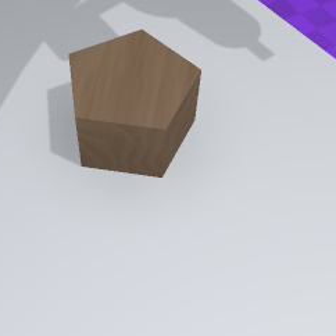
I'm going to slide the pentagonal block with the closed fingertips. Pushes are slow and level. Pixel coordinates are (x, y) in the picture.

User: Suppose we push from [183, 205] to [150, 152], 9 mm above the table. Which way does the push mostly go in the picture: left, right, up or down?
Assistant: up

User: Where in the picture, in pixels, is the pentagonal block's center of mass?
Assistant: [130, 104]

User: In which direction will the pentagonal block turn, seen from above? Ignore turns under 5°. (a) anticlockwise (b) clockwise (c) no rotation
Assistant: c
